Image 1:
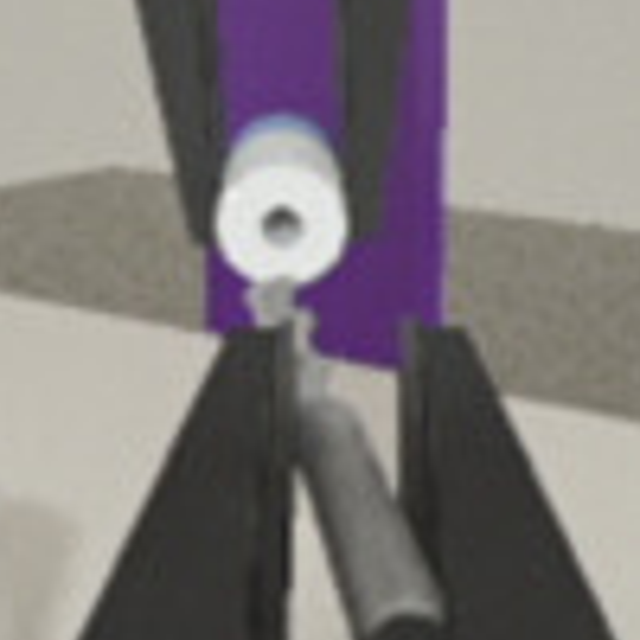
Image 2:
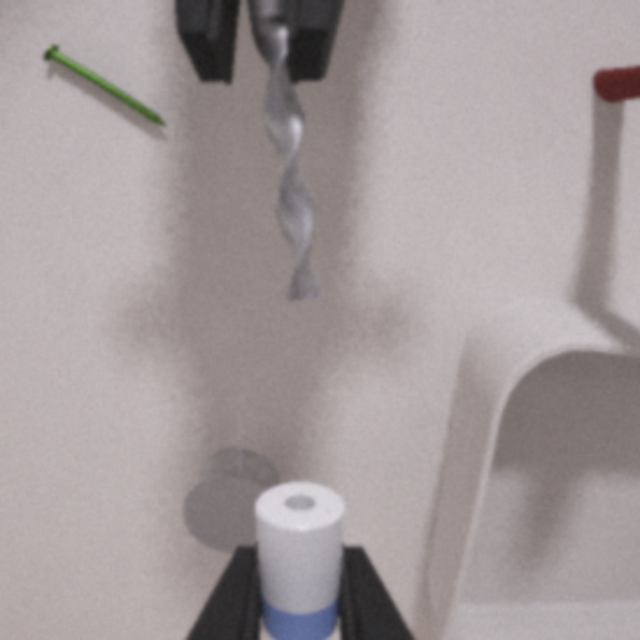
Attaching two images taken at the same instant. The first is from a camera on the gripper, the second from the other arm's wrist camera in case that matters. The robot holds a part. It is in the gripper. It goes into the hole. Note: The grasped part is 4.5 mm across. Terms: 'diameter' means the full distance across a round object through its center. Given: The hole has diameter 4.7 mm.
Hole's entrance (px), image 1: (281, 226)
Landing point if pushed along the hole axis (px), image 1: (274, 191)
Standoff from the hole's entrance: 30.4 mm
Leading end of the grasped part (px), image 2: (305, 297)
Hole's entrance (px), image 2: (300, 502)
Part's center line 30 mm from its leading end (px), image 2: (275, 49)
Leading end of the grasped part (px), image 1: (272, 289)
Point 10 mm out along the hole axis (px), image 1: (281, 256)
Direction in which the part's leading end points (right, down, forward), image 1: [-0.13, -0.32, 0.94]

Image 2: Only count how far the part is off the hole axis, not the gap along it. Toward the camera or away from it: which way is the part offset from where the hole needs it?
Toward

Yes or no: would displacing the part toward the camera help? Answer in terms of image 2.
No
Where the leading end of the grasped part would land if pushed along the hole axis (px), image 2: (304, 516)
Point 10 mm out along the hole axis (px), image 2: (300, 440)

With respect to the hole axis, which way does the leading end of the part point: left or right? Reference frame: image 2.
Right

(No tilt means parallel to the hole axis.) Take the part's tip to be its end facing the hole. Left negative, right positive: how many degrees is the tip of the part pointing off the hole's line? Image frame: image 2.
6°

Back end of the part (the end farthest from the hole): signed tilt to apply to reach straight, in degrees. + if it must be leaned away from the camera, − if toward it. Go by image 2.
4°

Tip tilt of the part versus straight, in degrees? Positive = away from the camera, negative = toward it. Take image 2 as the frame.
+4°
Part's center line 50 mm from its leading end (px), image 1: (368, 546)

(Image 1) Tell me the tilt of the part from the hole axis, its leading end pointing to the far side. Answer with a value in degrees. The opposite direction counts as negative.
4

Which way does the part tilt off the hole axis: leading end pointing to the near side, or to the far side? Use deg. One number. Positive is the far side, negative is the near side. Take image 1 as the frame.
4
